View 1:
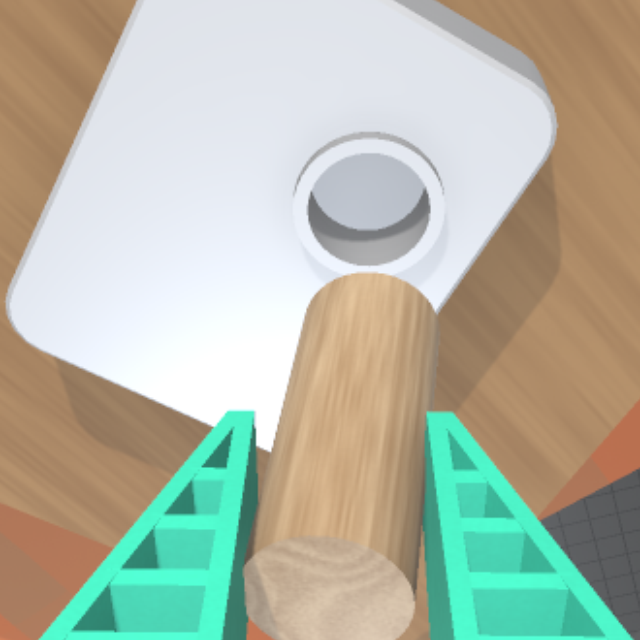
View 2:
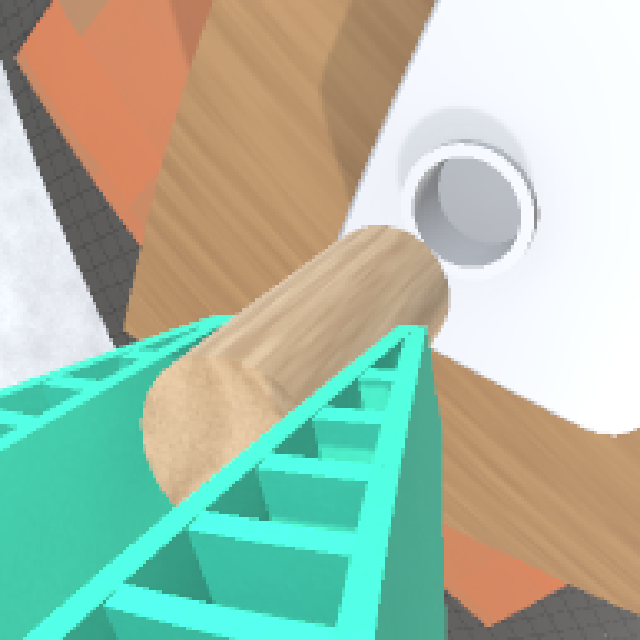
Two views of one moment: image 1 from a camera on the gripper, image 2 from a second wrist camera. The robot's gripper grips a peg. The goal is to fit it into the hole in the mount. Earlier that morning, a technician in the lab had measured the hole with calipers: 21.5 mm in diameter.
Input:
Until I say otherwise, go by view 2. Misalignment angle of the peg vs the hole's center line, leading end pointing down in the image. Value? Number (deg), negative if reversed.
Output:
4.4
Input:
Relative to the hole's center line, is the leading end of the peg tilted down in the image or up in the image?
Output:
Down
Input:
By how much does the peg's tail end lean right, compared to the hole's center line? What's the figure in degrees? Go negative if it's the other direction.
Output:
6.4
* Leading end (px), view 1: (371, 330)
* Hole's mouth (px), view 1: (368, 211)
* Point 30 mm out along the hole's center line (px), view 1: (371, 295)
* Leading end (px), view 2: (383, 292)
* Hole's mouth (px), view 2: (465, 213)
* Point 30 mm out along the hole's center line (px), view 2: (408, 267)
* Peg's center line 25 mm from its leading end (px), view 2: (326, 353)
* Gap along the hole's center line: 40.5 mm
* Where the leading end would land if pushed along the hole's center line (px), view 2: (466, 213)
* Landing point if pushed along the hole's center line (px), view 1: (367, 210)
